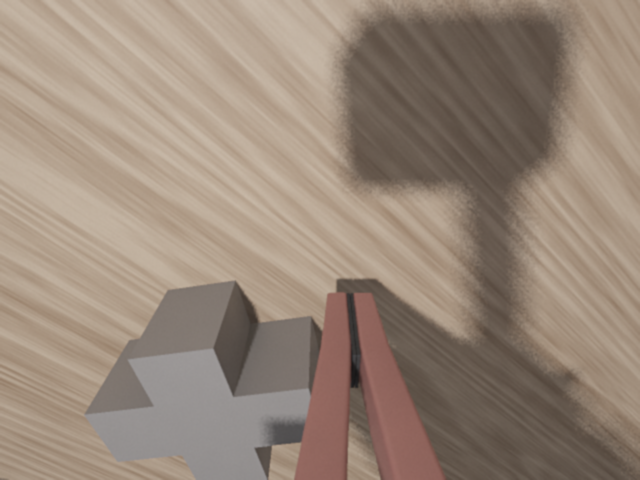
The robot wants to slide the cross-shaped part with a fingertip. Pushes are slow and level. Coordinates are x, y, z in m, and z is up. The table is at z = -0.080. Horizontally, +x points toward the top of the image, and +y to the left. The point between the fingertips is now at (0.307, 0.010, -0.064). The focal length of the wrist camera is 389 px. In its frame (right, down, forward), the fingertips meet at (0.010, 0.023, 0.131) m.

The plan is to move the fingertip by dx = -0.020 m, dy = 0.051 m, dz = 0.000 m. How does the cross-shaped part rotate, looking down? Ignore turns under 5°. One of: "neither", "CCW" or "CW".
CCW

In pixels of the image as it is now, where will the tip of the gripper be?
(205, 352)
